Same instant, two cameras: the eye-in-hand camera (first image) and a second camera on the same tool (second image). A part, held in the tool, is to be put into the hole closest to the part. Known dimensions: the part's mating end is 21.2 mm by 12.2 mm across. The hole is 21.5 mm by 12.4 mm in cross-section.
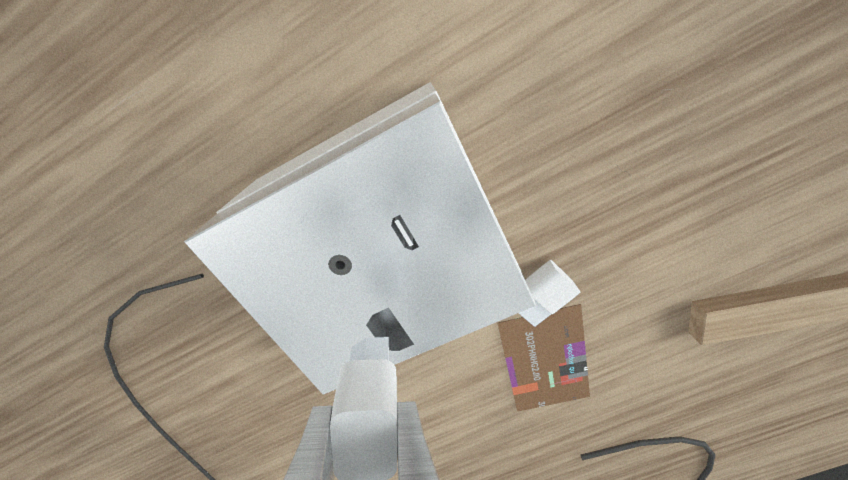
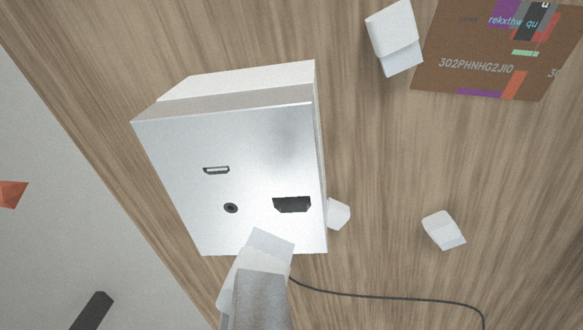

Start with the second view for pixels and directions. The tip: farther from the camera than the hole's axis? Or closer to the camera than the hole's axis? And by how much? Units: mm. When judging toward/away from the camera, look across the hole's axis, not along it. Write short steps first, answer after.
The second view: tip at (270, 242), hole at (292, 204)
The first view: tip at (371, 364), hole at (388, 332)
Let g be the gap along the axis, d the offset away from the second view's camera, and s the offset to the right in the second view
s ≈ -8.0 mm
In the second view it looks 19.1 mm out along the axis: 0.69 g + 0.72 d + 0.03 s = 19.1
In the first view it looks -5.0 mm across the axis (right is positive): -0.95 d + 0.31 s = -5.0
Solving: g = 25.3 mm, d = 2.7 mm
Answer: 2.7 mm farther

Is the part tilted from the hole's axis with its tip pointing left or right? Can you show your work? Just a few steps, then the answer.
Tip at (270, 242)
10 mm back along its center line: (264, 258)
If it were straight, that would be at (267, 260)
The difference has a component of 2.9 px left
At about 2.22 px/mm, that's 2.9 / 2.22 = 1.3 mm
Its rear end leans asin(1.3 / 10) = 7° that way, so its tip points right
Answer: Right

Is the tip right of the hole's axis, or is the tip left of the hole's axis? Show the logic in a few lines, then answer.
Tip at (270, 242), hole at (292, 204)
Gap along the axis ≈ 25.2 mm
Pushed straight in, it lands at (277, 206)
Its miss has a component of 14.3 px left
Scale that way ≈ 1.79 px/mm
Offset = 14.3 / 1.79 = 8.0 mm
Answer: Left

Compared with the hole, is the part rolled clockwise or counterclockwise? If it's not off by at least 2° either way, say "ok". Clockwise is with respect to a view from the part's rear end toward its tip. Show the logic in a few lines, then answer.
Across its tip, its midline runs from (250, 233) to (290, 251)
Matched to the hole, that would run from (250, 241) to (292, 243)
So it's rolled about 28° clockwise
Answer: Clockwise
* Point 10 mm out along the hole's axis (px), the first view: (387, 349)
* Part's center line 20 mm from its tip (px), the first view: (367, 407)
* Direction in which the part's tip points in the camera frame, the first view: [-0.09, -0.31, 0.95]
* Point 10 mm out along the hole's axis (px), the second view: (290, 218)
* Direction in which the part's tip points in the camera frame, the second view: [0.20, -0.47, 0.86]
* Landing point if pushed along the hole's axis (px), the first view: (377, 318)
